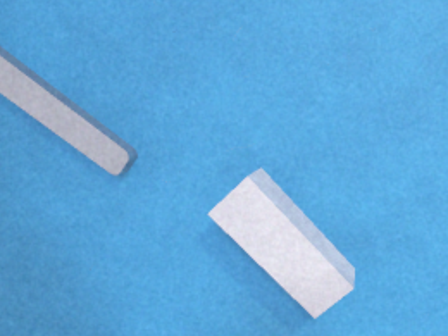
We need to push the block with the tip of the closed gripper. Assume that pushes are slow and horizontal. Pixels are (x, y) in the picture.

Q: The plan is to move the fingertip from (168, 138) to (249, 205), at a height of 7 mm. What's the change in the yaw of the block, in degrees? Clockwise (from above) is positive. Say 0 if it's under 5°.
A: 0

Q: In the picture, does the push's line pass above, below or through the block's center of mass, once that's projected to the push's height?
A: Through it

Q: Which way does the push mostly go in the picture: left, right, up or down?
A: right
